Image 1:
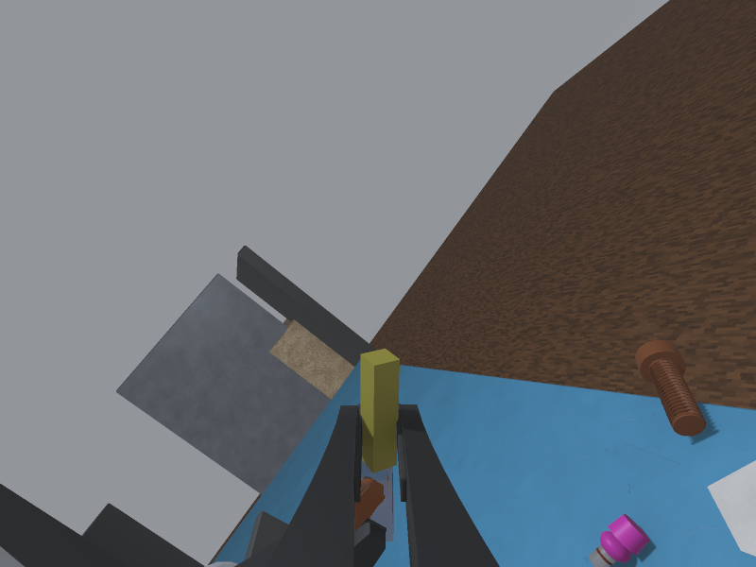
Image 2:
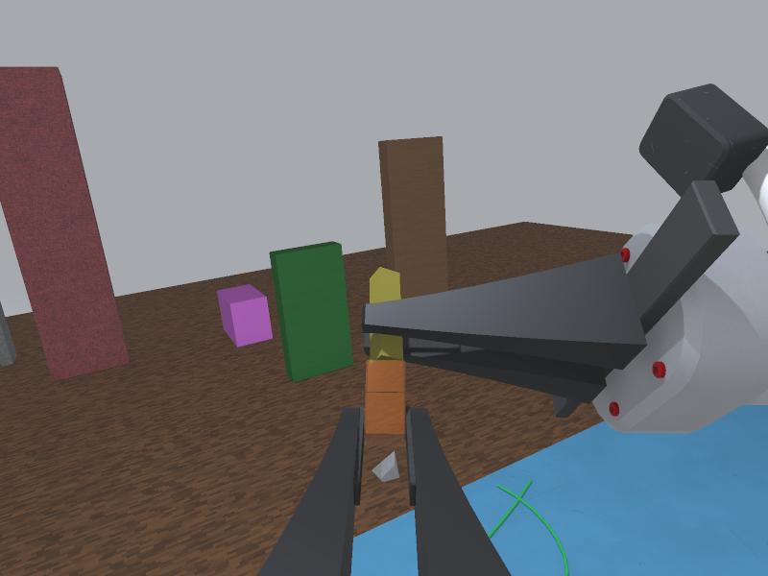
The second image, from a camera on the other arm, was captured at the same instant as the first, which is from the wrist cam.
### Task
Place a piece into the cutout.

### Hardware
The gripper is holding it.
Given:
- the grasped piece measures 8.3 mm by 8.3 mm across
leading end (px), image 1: (378, 461)
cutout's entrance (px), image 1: (372, 467)
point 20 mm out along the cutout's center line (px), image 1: (371, 413)
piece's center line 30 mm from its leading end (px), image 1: (379, 374)
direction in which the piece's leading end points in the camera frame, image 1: [-0.01, 0.95, 0.32]
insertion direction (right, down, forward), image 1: [0.02, 0.94, 0.35]
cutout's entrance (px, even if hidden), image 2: (386, 367)
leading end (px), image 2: (386, 362)
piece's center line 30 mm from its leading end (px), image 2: (384, 288)
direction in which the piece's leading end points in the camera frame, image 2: [0.01, 0.83, -0.56]
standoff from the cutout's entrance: 3 mm
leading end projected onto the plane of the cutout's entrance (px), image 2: (386, 369)
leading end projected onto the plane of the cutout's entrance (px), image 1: (378, 468)
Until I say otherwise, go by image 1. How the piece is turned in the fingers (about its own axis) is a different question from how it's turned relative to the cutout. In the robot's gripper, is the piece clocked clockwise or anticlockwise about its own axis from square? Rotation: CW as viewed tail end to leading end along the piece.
anticlockwise
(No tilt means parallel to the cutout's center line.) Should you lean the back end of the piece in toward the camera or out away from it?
toward
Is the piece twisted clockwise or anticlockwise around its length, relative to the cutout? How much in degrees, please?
anticlockwise, 29 degrees
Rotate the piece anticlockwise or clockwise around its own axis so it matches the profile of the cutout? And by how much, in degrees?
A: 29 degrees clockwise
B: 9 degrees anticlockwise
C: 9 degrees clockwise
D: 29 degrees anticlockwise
A
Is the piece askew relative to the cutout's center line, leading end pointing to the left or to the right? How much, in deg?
left, 2 degrees
